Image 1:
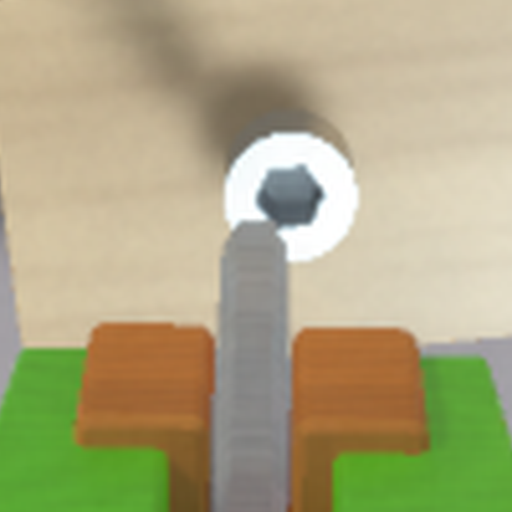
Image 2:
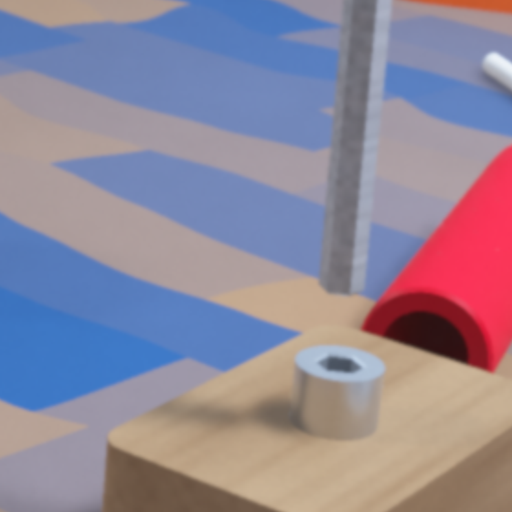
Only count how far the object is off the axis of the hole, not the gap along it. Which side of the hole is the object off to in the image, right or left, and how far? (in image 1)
Left, 2.3 mm

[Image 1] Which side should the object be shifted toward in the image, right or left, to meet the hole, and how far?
Right, 2.3 mm

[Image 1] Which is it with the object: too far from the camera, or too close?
Too far from the camera, 0.7 mm.

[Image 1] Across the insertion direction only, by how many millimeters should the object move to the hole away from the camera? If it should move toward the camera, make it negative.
-0.7 mm

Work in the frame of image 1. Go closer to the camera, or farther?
Closer.

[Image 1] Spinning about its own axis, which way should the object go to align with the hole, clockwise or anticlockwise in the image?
It should go anticlockwise.

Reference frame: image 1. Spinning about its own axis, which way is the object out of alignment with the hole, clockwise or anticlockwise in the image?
It's out clockwise.
